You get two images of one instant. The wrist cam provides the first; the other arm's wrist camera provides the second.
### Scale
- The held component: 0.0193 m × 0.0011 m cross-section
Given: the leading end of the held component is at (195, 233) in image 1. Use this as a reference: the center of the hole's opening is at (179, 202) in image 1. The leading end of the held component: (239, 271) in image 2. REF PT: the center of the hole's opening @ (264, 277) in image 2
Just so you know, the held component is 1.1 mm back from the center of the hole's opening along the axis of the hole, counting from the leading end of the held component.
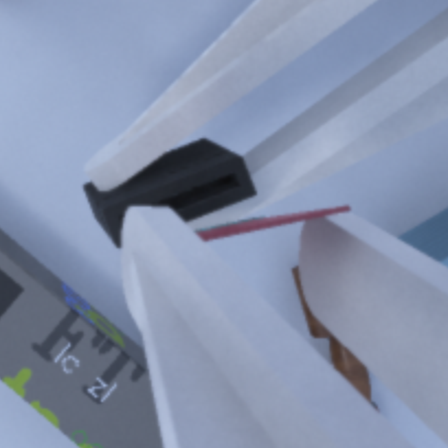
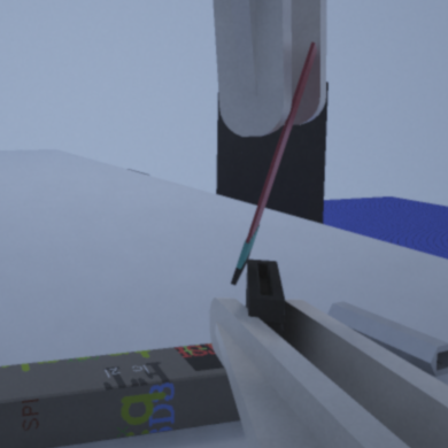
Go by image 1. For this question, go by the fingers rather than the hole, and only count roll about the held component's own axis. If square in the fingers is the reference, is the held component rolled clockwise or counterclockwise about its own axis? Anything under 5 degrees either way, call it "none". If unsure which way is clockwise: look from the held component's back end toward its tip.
Counterclockwise

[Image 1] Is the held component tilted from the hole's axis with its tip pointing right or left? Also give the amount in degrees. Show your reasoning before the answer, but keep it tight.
Tip at (195, 233)
50 mm back along its center line: (262, 225)
If it were straight, that would be at (307, 333)
The difference has a component of 38.4 px left
At about 8.53 px/mm, that's 38.4 / 8.53 = 4.5 mm
Its back end leans asin(4.5 / 50) = 5° that way, so its tip points right
So: 5 degrees right

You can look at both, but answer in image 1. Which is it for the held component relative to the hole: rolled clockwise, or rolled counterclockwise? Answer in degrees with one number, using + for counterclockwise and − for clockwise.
-9

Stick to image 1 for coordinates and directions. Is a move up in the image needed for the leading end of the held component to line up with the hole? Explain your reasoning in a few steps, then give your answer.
Tip at (195, 233), hole at (179, 202)
Gap along the axis ≈ 1.1 mm
Pushed straight in, it lands at (193, 232)
Its miss has a component of 29.9 px down in the image
Scale that way ≈ 6.0 px/mm
Offset = 29.9 / 6.0 = 5.0 mm
So: Yes

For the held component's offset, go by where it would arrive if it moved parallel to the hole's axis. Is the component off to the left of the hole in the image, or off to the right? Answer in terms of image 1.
It's off to the right.

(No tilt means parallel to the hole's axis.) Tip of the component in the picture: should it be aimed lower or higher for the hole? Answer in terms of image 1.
higher

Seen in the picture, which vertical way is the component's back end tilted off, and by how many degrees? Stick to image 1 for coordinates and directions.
Up, 14°
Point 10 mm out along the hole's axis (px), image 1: (195, 214)
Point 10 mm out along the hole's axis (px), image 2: (265, 236)
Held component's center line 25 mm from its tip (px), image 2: (273, 171)
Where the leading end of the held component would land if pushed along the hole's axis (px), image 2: (239, 276)

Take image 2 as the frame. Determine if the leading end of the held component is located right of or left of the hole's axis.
Left
